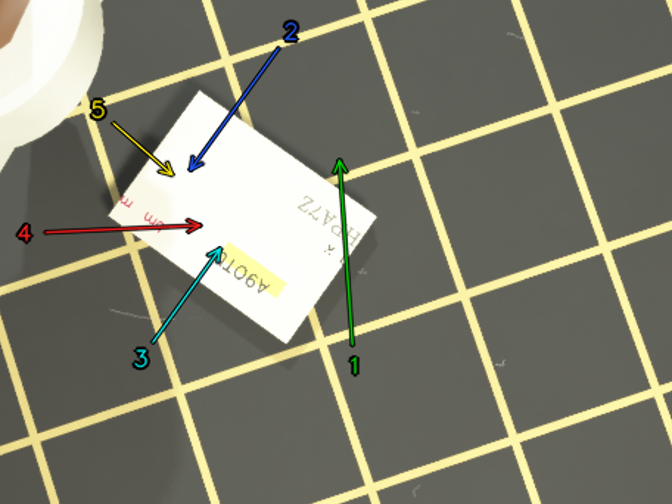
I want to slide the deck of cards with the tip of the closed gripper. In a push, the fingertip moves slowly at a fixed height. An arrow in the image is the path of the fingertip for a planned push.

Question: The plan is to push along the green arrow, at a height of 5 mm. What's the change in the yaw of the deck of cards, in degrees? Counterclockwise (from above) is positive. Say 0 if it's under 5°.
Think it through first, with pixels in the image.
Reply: The push goes from (352, 345) to (339, 160).
In the image, it goes mostly up.
The center of mass is at (242, 217).
The push's line passes right of the center of mass.
Pushing up, right of the center of mass, turns it counterclockwise.
Answer: 33
